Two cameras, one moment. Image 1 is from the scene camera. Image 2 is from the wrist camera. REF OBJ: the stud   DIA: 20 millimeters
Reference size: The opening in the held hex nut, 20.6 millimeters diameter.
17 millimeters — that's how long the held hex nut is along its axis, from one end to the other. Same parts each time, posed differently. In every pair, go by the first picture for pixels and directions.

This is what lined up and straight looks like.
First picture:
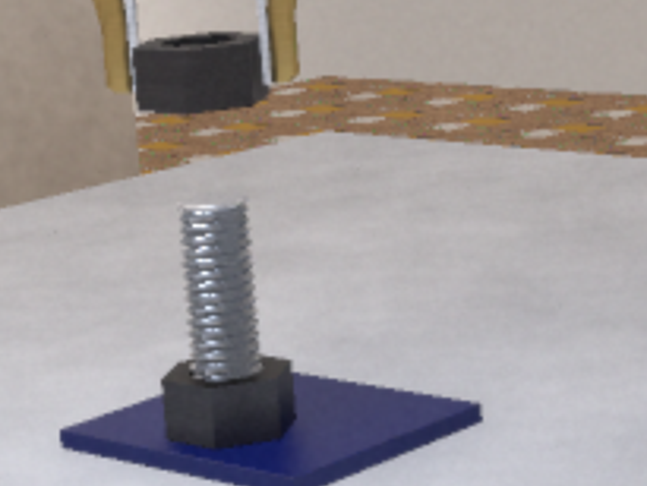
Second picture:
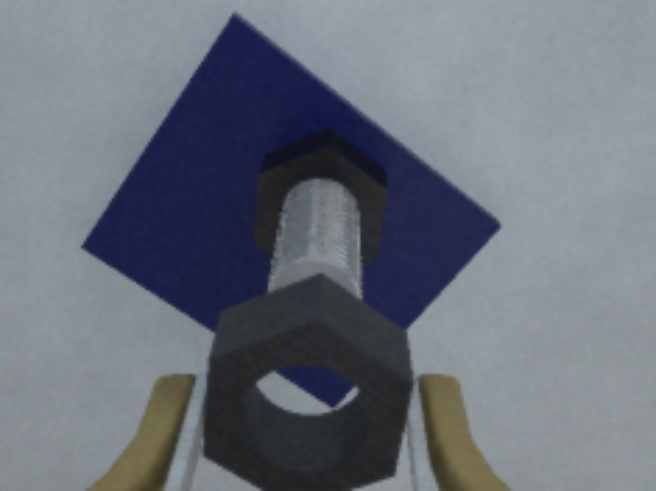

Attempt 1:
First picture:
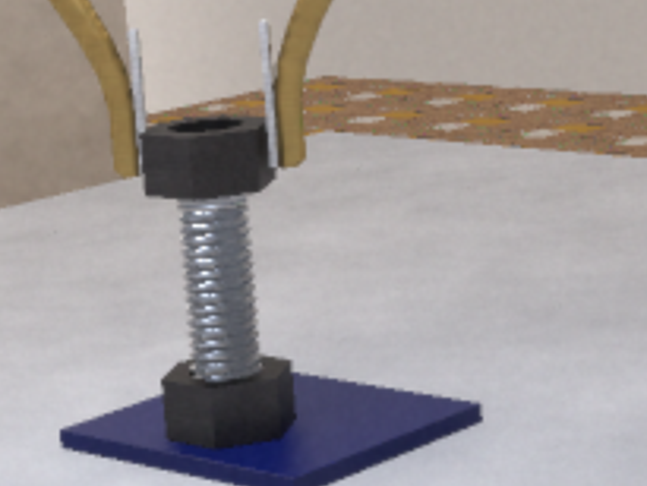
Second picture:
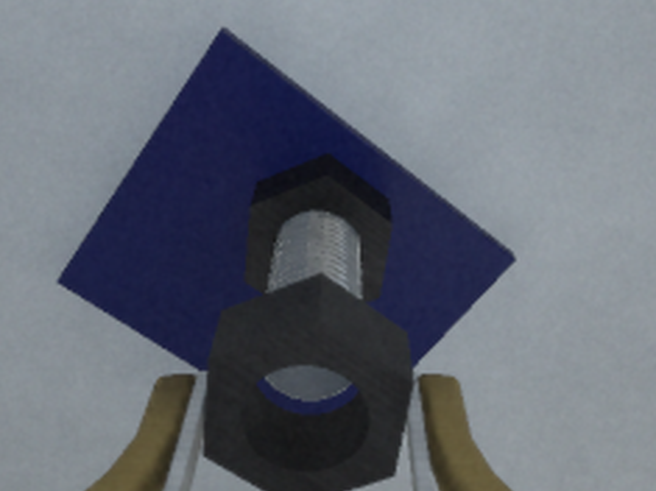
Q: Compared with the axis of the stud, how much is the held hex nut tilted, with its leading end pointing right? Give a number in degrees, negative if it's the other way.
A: 0

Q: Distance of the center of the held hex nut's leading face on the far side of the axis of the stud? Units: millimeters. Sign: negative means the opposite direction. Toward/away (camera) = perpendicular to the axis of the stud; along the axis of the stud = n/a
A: +0.1

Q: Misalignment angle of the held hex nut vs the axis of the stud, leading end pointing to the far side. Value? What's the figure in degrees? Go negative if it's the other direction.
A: 0

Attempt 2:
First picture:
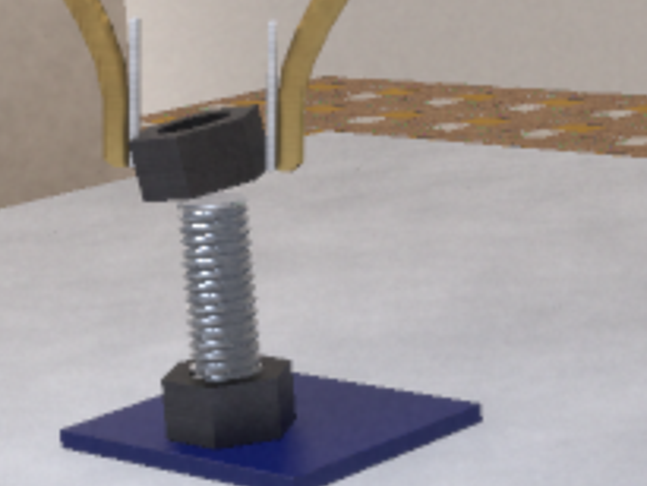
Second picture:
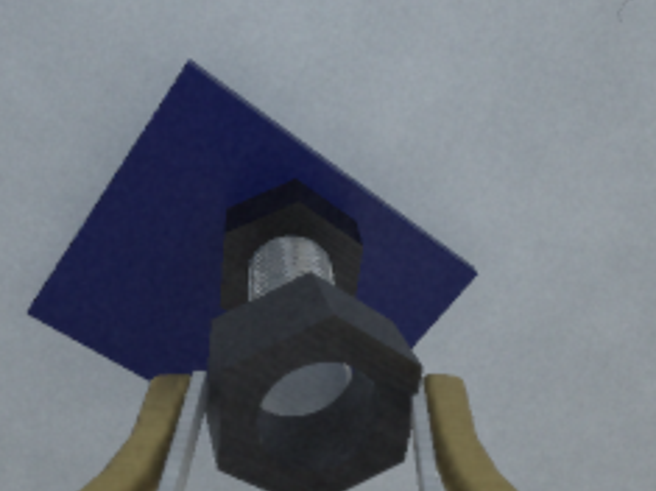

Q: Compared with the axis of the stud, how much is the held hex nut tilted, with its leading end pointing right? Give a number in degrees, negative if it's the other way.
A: +9

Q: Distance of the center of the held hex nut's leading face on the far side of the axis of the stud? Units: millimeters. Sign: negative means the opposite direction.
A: -6.4

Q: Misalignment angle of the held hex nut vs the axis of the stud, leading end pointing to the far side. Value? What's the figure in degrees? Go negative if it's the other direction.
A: -1

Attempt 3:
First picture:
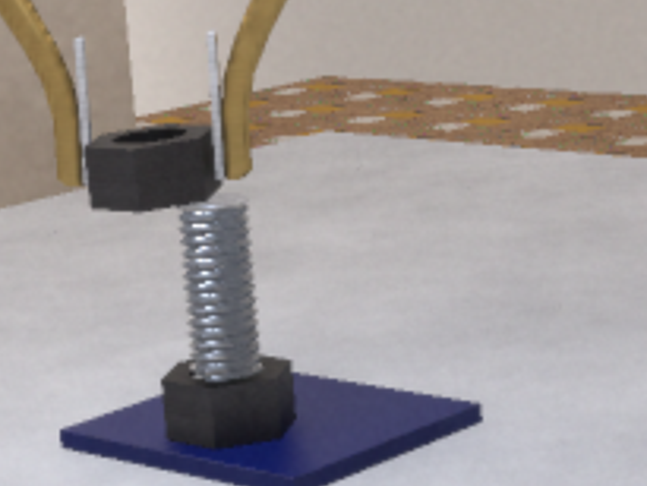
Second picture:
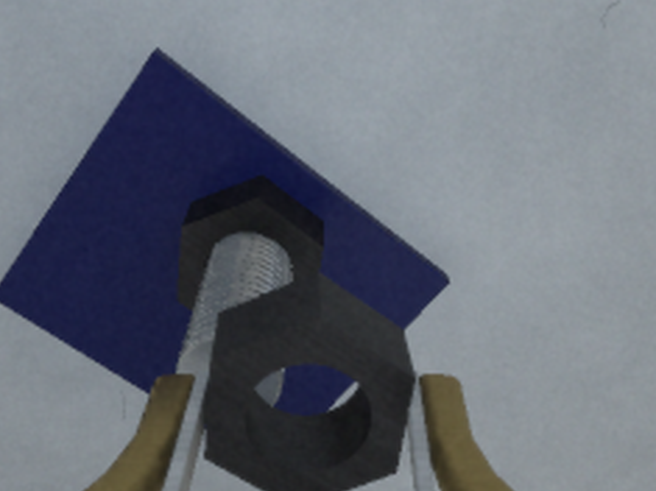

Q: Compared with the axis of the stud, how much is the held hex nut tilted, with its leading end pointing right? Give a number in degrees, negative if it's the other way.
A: +2

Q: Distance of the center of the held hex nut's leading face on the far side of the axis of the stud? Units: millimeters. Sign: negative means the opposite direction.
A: -2.5

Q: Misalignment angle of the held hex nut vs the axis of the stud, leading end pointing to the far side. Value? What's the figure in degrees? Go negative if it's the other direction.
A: 0
